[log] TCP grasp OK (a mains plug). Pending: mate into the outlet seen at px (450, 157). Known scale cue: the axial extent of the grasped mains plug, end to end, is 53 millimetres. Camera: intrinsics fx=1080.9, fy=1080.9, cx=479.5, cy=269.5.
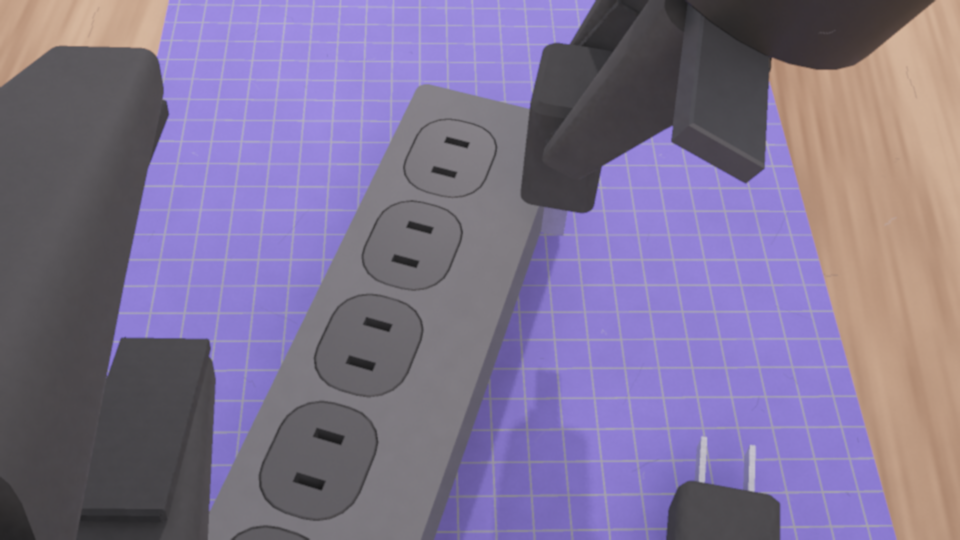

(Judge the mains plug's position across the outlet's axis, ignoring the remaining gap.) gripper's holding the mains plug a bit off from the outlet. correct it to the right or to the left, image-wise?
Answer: to the left

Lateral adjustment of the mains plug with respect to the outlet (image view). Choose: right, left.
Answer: Left

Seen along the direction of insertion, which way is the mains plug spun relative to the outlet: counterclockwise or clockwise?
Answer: It's spun counterclockwise.

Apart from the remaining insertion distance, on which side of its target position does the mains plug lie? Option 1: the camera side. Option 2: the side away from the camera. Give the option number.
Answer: 1

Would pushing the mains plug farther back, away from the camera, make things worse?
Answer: No
